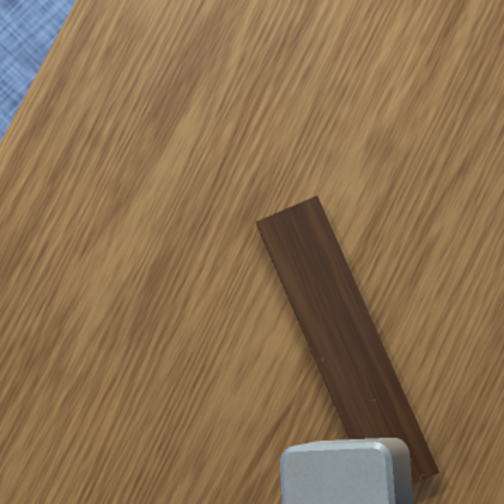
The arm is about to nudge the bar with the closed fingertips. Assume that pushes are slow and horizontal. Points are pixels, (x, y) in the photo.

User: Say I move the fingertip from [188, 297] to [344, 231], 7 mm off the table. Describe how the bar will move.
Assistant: It slides, and turns clockwise by about 30° (seen from above).
